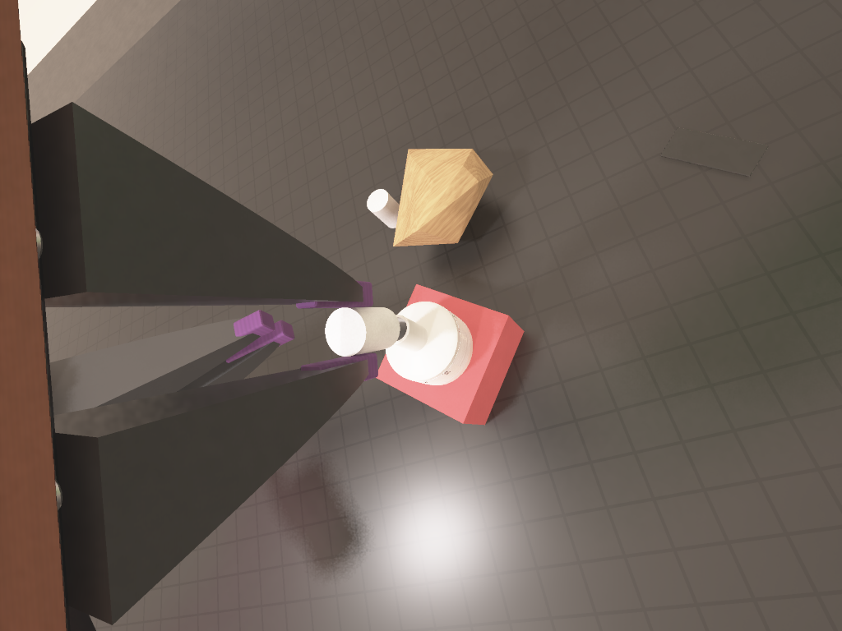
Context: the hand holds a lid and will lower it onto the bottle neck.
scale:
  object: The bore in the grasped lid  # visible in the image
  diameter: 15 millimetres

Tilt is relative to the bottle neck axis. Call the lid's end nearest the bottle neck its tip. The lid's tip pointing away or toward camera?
away

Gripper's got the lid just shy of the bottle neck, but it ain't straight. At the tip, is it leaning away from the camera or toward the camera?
Away

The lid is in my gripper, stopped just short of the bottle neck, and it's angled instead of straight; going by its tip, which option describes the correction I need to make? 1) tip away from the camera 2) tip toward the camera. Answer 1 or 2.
2

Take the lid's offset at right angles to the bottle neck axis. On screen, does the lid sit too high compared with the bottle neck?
No

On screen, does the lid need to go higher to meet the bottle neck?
Yes

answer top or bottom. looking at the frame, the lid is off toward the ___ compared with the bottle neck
bottom

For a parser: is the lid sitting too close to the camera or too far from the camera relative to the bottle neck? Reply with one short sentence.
It is too close to the camera.

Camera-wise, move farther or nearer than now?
Farther

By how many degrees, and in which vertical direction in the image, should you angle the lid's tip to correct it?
15° down

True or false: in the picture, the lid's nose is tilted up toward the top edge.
True

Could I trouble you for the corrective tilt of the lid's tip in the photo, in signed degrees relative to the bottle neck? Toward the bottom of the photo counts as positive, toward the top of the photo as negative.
+15°
